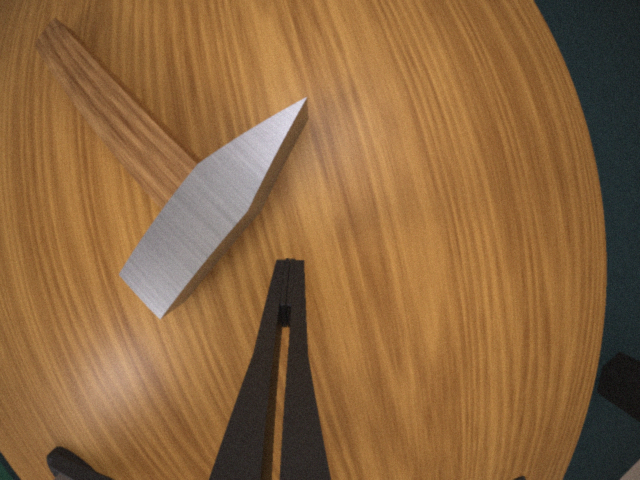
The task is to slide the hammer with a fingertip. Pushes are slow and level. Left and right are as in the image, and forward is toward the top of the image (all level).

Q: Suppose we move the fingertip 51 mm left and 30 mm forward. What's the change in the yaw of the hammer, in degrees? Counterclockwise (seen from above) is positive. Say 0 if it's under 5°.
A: 0

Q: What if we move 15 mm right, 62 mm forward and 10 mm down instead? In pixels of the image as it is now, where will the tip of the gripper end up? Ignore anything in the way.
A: [324, 135]

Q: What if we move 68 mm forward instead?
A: [291, 118]
